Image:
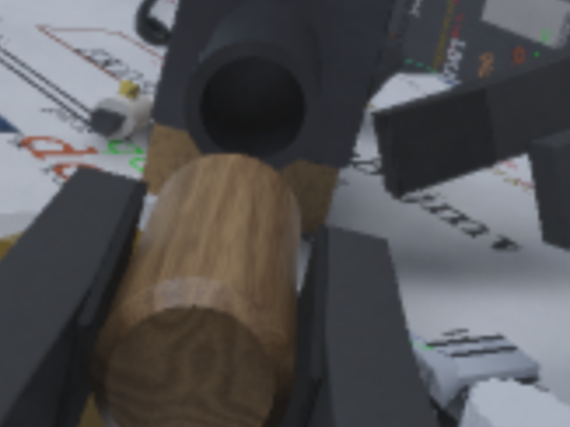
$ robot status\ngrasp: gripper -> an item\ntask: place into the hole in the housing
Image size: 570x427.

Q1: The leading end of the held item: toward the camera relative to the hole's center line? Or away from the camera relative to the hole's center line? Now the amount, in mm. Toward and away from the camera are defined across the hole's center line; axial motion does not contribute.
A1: Toward, 0.1 mm
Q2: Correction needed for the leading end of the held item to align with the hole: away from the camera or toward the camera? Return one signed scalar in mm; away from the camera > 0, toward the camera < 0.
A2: 0.1
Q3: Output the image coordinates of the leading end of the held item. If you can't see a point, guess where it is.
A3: x=227, y=219
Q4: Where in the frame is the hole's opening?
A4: x=252, y=108
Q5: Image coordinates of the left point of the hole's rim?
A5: x=201, y=97
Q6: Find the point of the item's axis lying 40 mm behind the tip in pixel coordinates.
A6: x=193, y=370
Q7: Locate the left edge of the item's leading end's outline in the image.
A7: x=169, y=207
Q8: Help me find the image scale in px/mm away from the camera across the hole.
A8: 5.2
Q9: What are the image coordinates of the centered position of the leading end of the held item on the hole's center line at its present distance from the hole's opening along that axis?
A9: x=227, y=220
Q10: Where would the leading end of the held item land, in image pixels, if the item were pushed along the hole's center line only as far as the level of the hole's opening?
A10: x=253, y=107
